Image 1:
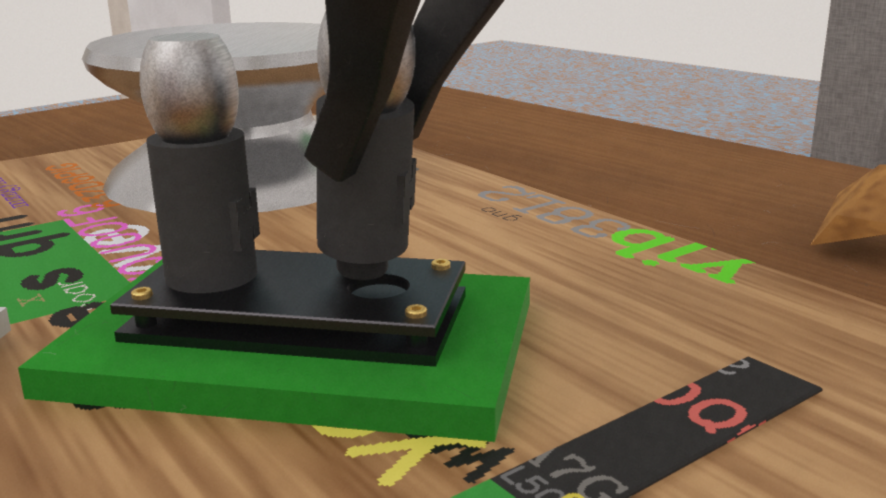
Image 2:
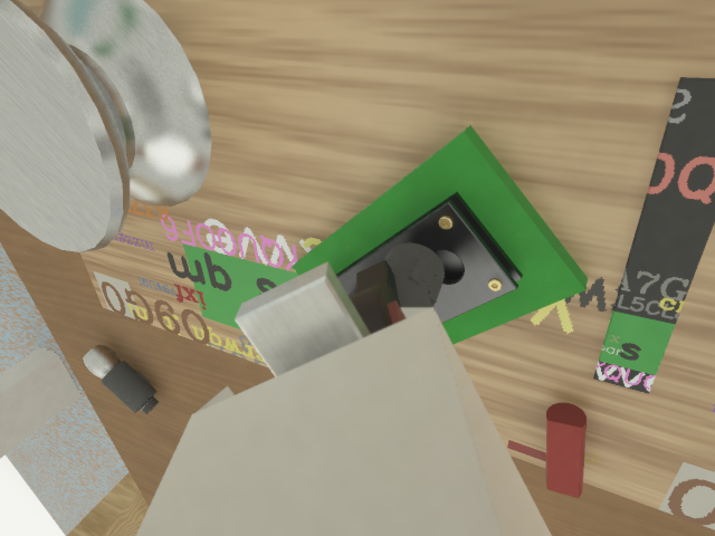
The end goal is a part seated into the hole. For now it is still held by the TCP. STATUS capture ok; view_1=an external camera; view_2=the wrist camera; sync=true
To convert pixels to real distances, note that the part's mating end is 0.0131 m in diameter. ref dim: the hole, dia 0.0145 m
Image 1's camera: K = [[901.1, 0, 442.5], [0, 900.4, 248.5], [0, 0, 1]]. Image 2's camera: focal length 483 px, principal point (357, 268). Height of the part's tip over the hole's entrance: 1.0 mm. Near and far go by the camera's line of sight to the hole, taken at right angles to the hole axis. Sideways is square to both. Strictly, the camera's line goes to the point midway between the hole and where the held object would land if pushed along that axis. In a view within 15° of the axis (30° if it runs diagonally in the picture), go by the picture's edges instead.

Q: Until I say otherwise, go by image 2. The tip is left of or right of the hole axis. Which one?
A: Left
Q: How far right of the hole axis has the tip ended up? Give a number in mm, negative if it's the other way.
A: -10
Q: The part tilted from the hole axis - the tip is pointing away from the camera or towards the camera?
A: Away
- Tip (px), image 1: (362, 268)
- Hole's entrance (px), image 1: (378, 285)
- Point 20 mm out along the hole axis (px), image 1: (375, 208)
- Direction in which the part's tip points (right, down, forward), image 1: [-0.06, 0.89, 0.45]
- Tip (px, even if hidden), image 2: (418, 259)
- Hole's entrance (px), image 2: (444, 267)
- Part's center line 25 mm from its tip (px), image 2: (401, 296)
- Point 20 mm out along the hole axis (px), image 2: (426, 296)
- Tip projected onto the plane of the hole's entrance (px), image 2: (419, 258)
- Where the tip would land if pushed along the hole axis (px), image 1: (362, 271)
